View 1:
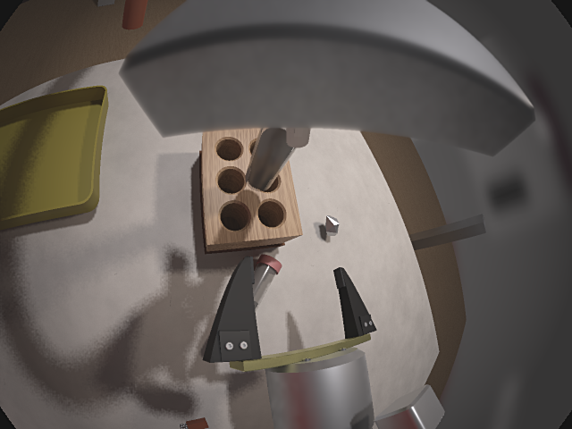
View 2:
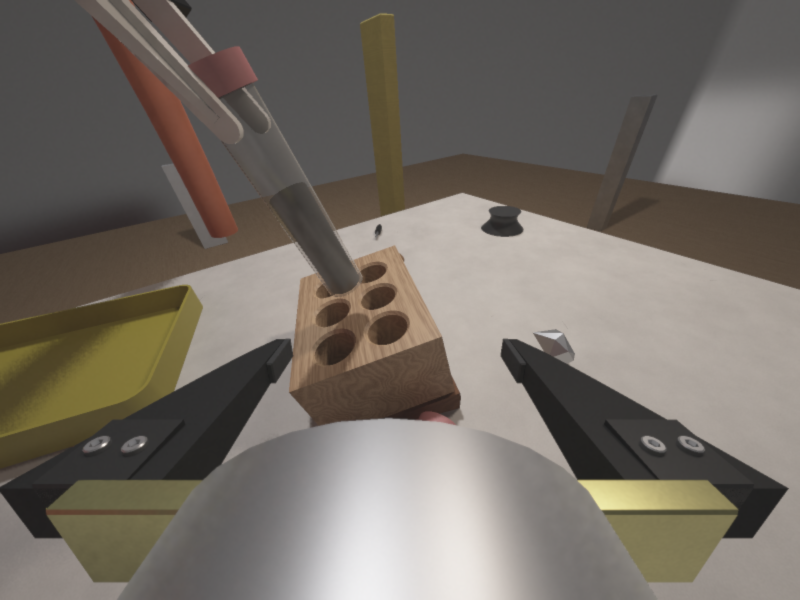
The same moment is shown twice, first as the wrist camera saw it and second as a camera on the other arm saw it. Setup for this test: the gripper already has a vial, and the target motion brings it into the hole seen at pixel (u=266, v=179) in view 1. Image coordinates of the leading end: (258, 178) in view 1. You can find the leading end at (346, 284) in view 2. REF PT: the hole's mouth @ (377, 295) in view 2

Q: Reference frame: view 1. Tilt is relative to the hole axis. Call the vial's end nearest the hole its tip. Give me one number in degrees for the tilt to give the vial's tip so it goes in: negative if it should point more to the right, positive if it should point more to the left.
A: +5°
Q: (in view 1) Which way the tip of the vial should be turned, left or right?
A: It should be turned to the left.
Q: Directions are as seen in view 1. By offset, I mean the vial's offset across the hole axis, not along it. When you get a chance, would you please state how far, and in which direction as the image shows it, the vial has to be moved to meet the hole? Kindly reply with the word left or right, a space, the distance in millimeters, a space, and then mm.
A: right 13.3 mm
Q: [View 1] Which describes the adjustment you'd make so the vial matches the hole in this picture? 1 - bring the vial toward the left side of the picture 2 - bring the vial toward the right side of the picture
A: 2
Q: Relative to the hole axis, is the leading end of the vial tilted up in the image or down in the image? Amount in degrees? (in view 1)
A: 5 deg up
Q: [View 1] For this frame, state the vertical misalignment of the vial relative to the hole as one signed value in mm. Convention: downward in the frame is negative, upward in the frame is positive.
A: -12.3 mm
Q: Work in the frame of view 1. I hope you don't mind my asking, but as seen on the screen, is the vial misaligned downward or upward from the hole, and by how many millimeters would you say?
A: Downward, 12.3 mm
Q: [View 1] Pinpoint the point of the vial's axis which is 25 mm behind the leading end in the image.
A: (264, 166)
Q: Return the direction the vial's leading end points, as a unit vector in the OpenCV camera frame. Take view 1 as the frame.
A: [-0.29, 0.17, 0.94]
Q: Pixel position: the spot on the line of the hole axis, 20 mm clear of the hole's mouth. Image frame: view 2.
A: (368, 273)
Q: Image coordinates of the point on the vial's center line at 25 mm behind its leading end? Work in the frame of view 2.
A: (326, 254)
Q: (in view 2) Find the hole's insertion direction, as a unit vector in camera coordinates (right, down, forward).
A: [0.25, 0.75, 0.61]
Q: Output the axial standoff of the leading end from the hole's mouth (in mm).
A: 23.1
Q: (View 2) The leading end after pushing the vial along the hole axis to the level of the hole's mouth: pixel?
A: (358, 311)
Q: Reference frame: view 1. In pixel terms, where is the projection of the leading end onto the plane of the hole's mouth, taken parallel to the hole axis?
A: (252, 189)
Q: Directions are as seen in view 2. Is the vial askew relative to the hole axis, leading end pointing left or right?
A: Right
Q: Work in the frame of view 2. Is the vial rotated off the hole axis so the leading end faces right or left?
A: Right
